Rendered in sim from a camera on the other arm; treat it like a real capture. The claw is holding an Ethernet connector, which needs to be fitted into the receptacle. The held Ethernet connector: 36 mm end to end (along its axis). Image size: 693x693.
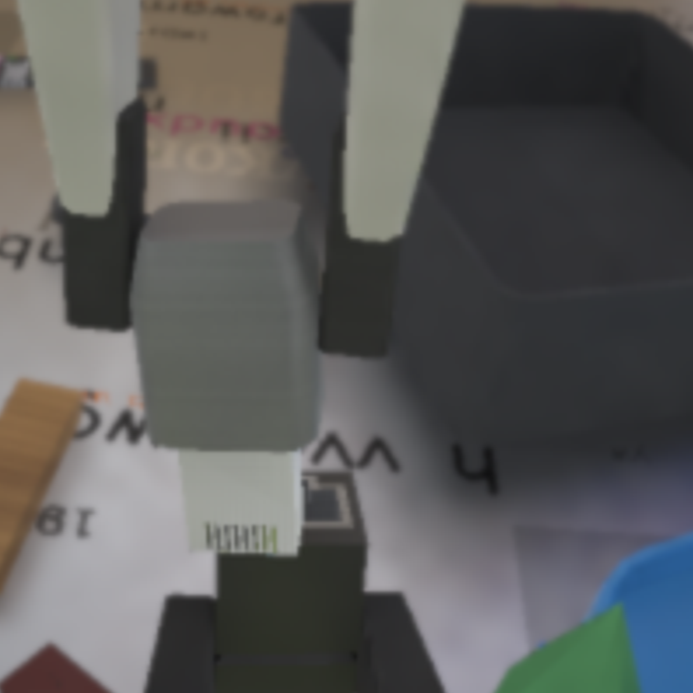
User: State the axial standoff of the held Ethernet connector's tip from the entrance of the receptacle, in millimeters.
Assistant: 2.3 mm
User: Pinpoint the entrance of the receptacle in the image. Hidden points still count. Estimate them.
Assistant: [287, 505]
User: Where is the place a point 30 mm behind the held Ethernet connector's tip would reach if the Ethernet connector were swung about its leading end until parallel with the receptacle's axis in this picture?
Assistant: [250, 275]
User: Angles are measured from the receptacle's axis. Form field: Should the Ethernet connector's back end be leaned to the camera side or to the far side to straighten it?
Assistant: The back end should be leaned 4.0° to the far side.
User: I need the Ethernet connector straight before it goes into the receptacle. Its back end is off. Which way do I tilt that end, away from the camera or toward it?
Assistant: Away from the camera.
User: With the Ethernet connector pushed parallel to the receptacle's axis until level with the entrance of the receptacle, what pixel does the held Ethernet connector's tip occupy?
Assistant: [247, 553]
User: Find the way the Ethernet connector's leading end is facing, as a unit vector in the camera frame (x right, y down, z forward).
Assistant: [0.08, 0.90, 0.42]
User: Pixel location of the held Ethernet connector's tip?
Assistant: [247, 535]
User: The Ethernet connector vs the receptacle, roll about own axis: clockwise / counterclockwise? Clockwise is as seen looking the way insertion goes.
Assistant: Clockwise
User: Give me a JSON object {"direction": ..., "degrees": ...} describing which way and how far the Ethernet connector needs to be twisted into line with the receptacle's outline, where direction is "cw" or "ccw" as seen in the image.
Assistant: {"direction": "ccw", "degrees": 9.6}
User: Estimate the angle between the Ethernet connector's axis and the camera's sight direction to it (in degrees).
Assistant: 52.7°
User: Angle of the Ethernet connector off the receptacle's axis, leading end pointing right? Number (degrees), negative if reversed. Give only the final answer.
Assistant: 4.1
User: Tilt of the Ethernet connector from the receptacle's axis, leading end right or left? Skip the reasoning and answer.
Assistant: Right
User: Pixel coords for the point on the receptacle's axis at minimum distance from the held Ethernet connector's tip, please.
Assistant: [288, 488]
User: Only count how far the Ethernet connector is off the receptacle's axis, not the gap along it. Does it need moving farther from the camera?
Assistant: Yes.
